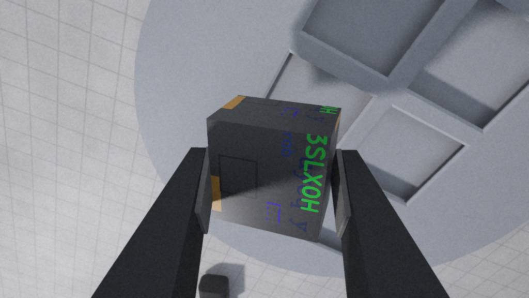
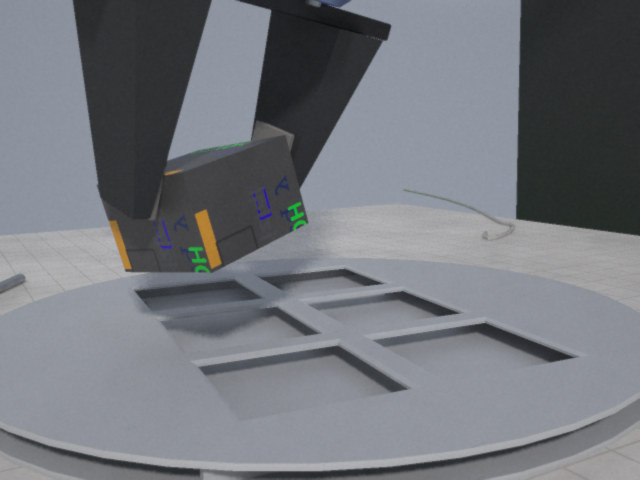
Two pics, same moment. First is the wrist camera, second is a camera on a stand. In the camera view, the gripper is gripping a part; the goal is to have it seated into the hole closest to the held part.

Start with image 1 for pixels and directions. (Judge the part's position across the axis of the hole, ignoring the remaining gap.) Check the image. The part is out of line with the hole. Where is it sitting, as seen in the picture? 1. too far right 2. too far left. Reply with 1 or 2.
2
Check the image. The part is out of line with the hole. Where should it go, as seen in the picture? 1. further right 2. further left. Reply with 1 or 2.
1
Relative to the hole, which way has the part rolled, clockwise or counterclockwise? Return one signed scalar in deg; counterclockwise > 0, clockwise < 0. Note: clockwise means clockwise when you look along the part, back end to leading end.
26
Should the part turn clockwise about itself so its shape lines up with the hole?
Yes
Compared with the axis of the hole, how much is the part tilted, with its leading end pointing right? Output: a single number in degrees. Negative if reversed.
12
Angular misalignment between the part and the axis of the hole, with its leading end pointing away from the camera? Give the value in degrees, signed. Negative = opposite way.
7
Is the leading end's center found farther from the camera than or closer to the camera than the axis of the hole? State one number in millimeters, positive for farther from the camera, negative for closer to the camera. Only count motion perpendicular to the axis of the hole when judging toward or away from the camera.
2.9
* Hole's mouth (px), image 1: (308, 113)
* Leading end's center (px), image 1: (285, 148)
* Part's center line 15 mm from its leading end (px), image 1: (275, 164)
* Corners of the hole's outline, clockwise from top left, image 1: (289, 52), (373, 97), (322, 164), (248, 128)
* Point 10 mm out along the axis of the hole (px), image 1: (308, 123)
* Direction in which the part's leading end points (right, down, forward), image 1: [0.31, -0.42, 0.85]
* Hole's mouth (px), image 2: (237, 324)
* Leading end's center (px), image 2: (217, 247)
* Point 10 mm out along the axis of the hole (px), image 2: (236, 296)
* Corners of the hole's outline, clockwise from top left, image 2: (158, 317), (276, 302), (324, 331), (187, 351)
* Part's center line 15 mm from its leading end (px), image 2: (204, 204)
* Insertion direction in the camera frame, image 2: [0.02, 0.99, 0.15]
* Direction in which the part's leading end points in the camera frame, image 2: [0.24, 0.94, 0.24]
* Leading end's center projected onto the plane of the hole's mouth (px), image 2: (221, 332)
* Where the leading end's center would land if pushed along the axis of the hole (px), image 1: (287, 118)
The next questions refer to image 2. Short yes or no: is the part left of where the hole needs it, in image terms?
Yes
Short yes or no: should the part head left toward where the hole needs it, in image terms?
No
